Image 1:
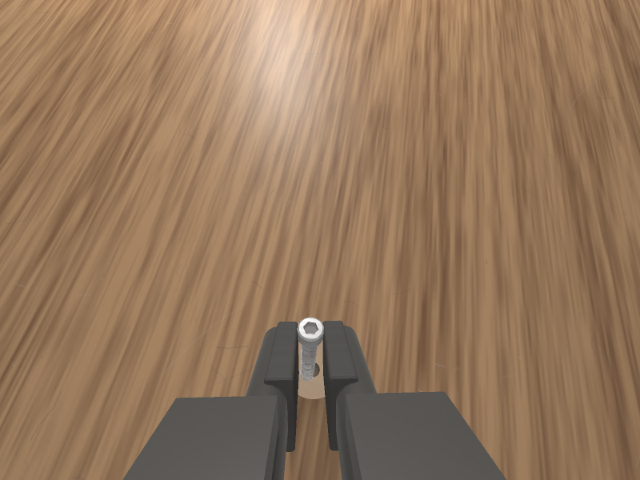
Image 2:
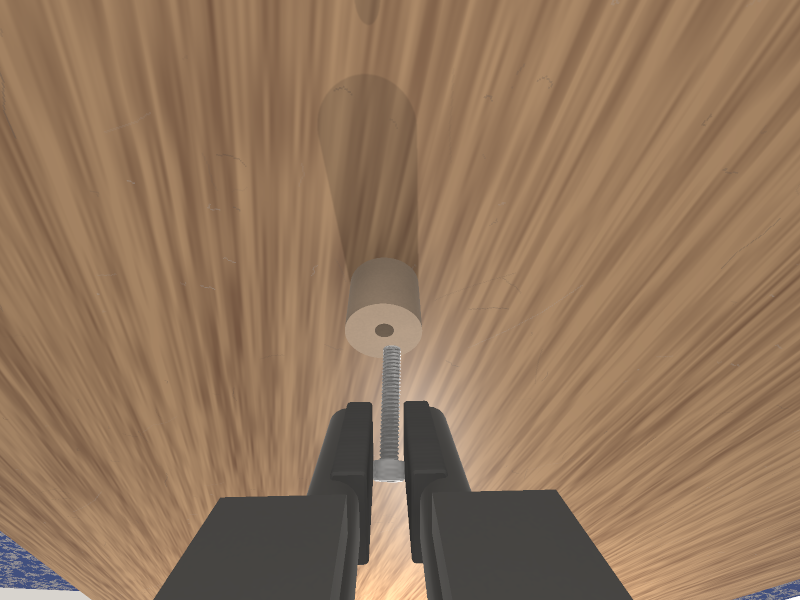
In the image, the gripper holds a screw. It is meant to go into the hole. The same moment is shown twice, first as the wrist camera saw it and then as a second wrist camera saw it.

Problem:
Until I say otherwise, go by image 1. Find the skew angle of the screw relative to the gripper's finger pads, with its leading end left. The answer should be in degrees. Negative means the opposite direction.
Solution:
3
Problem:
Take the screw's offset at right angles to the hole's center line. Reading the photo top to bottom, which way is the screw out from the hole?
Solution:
Toward the bottom
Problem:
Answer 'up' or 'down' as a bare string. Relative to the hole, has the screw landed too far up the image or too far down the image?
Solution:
down
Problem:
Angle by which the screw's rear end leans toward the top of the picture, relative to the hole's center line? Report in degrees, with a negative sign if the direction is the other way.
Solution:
20
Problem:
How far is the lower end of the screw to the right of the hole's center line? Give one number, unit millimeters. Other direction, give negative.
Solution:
-3
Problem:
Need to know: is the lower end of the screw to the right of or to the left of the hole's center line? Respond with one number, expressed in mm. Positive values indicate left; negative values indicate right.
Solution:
3
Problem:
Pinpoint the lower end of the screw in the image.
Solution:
(307, 374)
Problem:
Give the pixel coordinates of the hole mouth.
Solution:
(312, 369)
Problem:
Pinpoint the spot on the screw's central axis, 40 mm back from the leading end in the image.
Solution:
(310, 329)
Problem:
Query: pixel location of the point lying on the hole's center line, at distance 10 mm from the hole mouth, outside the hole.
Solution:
(313, 368)
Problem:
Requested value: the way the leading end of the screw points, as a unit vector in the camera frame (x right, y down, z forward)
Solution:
[-0.05, 0.68, 0.73]
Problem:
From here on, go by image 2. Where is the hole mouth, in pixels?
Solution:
(384, 330)
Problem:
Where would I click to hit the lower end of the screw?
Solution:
(392, 348)
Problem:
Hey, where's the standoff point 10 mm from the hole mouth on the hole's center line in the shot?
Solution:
(383, 351)
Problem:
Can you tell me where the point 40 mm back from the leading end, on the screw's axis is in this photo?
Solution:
(388, 478)
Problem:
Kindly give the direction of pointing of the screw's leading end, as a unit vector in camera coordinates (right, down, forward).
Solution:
[0.02, -0.89, 0.46]
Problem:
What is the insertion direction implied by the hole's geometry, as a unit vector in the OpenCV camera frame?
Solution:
[0.00, -0.68, 0.73]
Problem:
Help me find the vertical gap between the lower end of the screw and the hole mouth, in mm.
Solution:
11 mm
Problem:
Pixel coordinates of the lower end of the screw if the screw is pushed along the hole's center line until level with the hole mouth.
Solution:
(392, 325)
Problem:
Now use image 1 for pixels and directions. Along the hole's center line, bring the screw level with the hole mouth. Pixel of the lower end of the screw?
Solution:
(306, 375)
